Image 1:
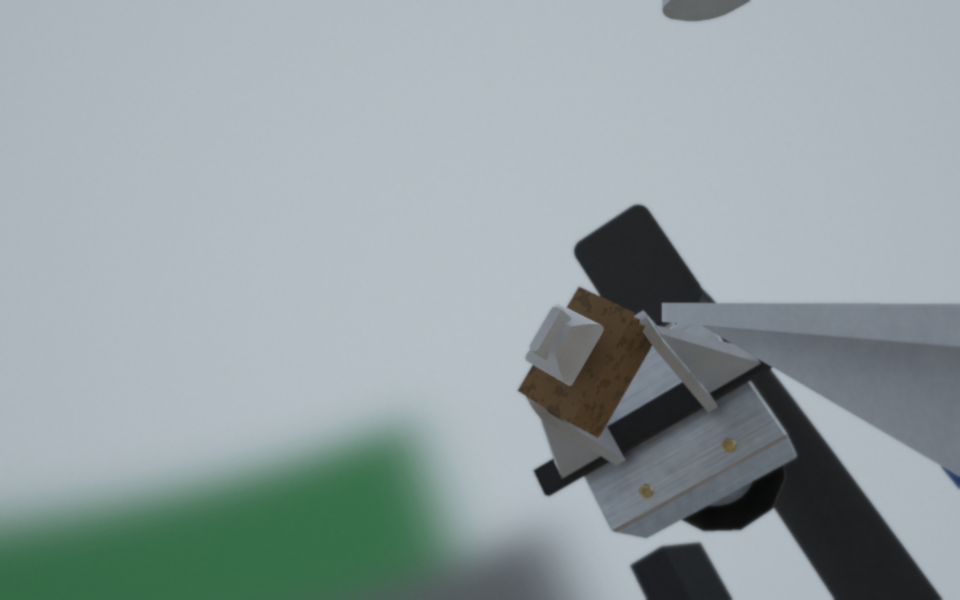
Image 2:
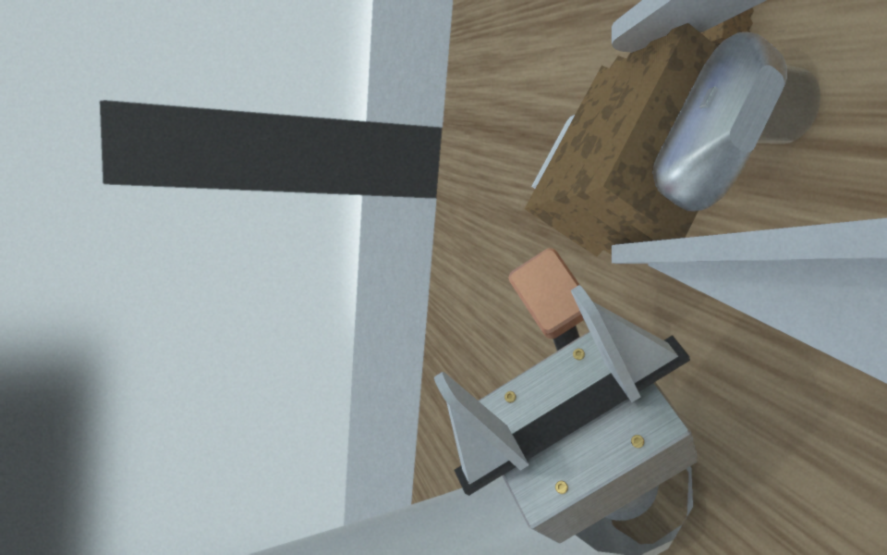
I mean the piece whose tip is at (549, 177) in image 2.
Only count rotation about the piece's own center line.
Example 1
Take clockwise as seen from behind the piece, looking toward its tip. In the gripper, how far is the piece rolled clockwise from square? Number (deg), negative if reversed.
30
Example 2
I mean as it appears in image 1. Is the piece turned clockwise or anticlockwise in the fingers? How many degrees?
anticlockwise, 30 degrees
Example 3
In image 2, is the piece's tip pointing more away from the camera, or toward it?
away
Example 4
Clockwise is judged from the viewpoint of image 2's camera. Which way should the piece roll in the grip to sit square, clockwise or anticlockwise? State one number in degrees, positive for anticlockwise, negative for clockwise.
30
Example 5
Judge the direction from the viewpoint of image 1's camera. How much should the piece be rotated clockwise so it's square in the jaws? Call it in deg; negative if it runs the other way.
30
